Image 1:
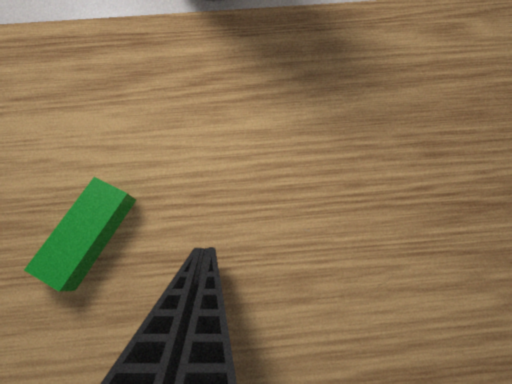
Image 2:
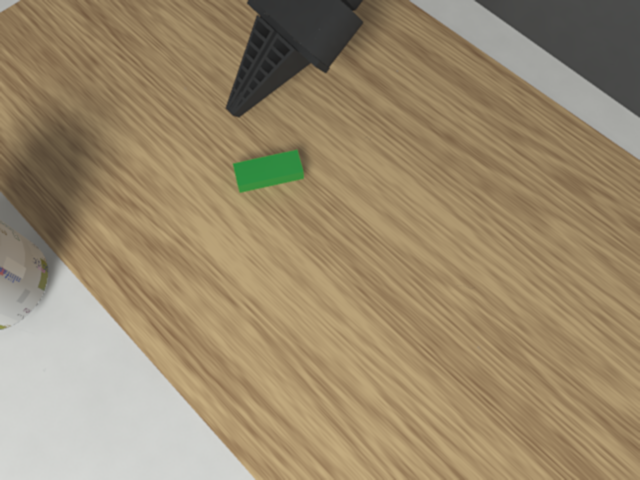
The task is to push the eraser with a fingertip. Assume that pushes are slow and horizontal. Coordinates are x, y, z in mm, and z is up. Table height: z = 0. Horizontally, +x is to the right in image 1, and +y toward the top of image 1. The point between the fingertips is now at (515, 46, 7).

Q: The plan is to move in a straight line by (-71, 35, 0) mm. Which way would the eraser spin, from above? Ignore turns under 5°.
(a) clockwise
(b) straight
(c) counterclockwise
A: c
